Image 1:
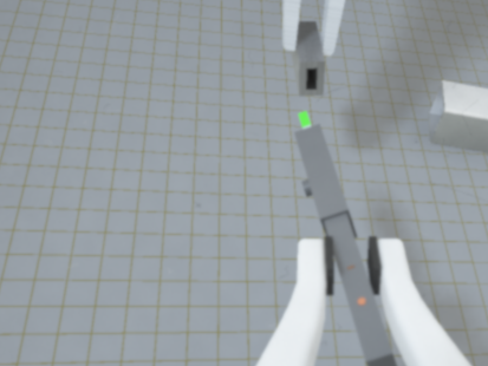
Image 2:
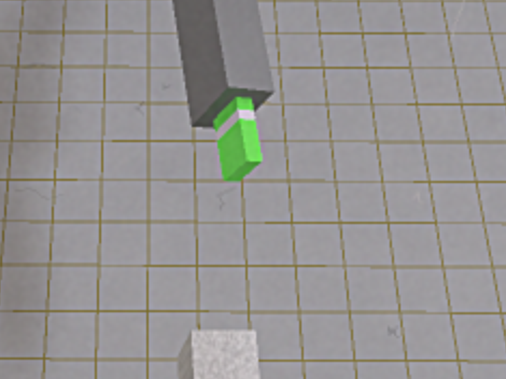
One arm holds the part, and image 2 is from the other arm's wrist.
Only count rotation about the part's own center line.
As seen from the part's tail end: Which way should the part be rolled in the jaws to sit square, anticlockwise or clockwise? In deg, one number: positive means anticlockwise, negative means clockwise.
-15
